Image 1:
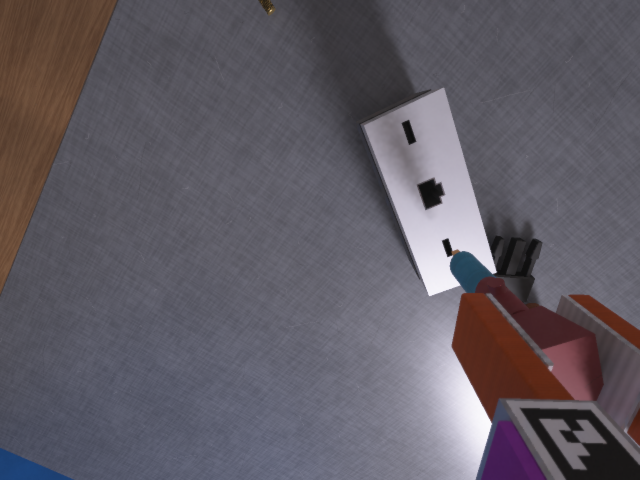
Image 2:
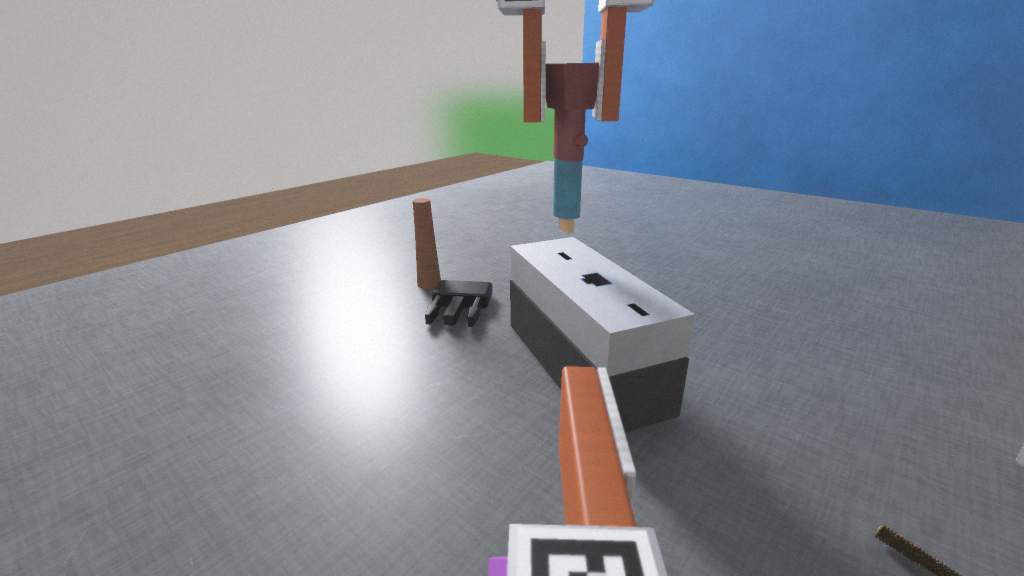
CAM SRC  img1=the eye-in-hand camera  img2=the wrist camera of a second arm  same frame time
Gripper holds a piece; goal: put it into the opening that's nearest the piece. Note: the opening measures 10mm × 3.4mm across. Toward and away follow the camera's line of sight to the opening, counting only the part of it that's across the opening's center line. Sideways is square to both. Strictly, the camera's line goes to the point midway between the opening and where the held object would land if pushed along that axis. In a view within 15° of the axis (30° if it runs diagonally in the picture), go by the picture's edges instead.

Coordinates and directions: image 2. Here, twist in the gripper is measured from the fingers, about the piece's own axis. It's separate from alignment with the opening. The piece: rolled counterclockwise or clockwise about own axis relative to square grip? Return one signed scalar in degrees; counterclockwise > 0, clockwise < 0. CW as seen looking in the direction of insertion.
+25
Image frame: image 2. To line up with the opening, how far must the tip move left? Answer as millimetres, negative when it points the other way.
+0.1
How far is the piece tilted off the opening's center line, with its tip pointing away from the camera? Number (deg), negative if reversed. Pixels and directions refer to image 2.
0
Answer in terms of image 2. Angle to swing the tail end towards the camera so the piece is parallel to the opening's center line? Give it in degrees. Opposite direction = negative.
0
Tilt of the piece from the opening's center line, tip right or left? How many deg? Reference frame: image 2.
0°
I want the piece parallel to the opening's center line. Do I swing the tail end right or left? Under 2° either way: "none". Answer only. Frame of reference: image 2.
none
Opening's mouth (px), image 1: (447, 247)
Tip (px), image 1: (457, 258)
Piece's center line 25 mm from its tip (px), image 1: (481, 286)
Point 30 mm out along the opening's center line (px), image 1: (473, 277)
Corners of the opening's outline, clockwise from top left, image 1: (441, 240), (448, 237), (454, 255), (447, 257)
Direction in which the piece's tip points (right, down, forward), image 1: [0.03, -0.37, 0.93]
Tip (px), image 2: (565, 230)
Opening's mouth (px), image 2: (564, 256)
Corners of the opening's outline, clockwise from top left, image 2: (556, 253), (563, 252), (572, 259), (566, 260)
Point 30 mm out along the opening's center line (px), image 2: (566, 193)
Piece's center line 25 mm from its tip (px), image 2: (567, 176)
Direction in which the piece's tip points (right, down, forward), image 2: [0.02, 0.91, 0.42]
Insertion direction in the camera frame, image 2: [0.01, 0.91, 0.42]
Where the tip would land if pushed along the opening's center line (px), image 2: (564, 256)
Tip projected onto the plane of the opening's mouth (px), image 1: (447, 247)
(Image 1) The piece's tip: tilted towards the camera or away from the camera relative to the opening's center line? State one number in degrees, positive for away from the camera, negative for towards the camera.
0
